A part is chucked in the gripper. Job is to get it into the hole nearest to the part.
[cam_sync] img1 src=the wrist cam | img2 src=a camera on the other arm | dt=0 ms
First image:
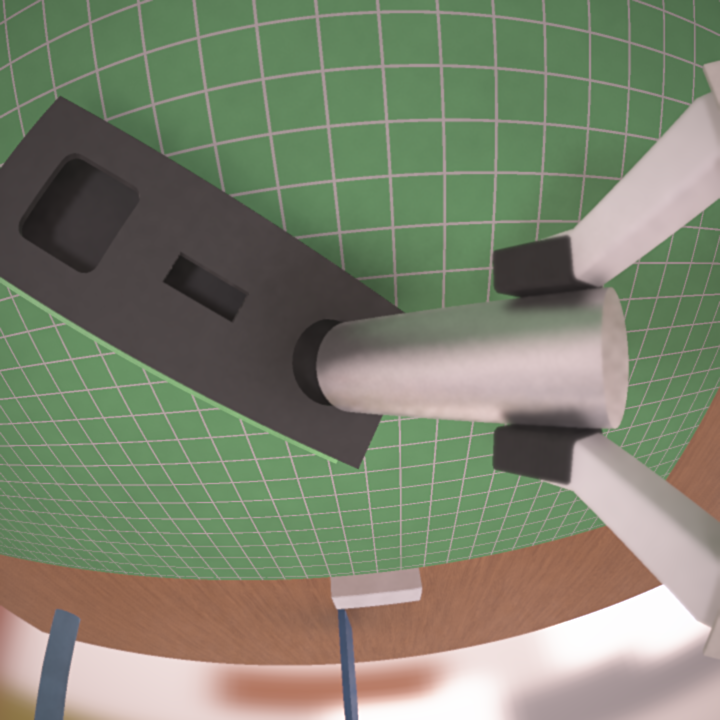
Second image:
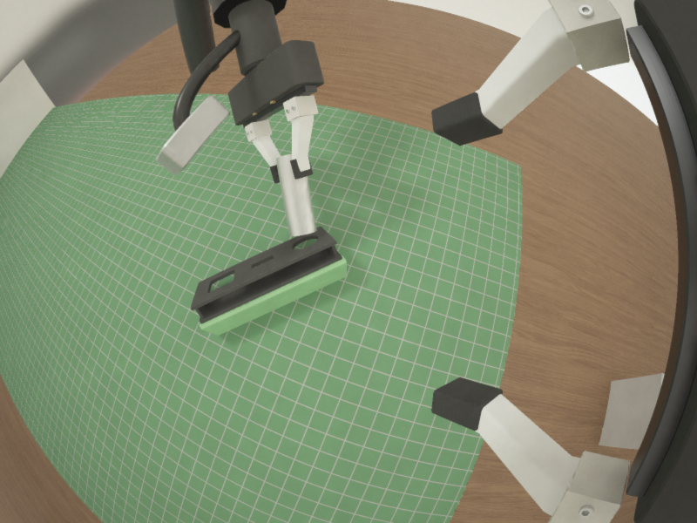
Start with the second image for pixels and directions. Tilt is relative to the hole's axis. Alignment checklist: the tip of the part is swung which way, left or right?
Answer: left

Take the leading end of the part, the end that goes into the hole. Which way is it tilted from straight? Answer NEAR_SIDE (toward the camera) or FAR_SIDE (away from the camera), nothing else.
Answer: NEAR_SIDE

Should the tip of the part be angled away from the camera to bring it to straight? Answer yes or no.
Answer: yes

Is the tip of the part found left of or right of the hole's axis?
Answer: Right

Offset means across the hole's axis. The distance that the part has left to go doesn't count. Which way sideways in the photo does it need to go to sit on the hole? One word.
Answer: left

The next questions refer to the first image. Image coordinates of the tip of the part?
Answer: (352, 366)

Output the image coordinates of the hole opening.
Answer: (334, 362)

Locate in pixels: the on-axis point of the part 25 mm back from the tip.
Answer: (418, 364)

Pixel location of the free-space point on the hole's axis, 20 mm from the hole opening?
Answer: (364, 362)

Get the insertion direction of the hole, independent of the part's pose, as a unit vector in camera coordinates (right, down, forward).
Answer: [-0.47, 0.00, 0.88]

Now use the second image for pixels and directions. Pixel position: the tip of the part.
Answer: (303, 232)

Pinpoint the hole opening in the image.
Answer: (304, 242)

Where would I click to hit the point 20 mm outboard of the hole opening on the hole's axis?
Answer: (297, 224)

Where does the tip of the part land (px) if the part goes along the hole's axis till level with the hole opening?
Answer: (306, 241)

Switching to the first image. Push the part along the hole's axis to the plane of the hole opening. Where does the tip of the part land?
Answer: (338, 366)
